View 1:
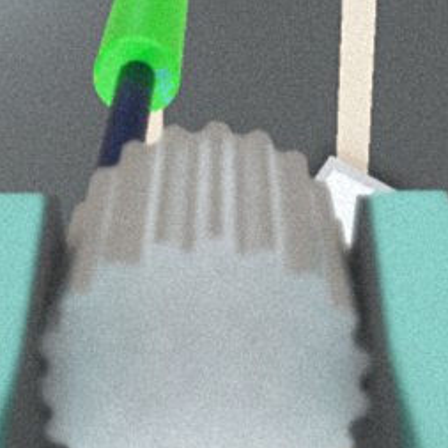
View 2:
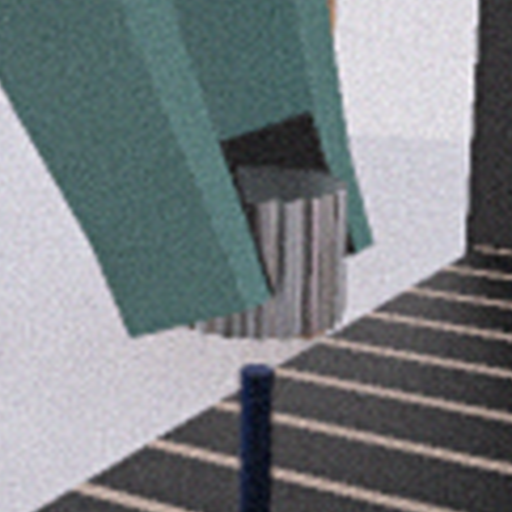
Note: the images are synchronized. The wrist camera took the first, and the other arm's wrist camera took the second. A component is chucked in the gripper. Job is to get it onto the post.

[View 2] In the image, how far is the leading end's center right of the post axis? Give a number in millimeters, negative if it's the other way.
-0.1
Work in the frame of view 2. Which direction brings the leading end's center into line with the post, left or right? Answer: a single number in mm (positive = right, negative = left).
0.1
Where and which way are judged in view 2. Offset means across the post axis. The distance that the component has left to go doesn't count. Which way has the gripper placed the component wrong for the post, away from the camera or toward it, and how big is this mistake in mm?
Toward the camera, 13.4 mm.
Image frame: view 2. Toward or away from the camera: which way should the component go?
Away from the camera
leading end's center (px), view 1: [207, 246]
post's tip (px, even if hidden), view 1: [106, 229]
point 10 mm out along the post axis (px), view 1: [96, 278]
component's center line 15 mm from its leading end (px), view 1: [205, 338]
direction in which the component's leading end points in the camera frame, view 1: [-0.02, -0.31, 0.95]
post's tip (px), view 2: [256, 369]
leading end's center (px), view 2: [257, 314]
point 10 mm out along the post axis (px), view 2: [257, 314]
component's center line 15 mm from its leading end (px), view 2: [258, 224]
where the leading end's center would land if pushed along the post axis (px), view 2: [256, 396]
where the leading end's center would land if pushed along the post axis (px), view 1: [209, 179]
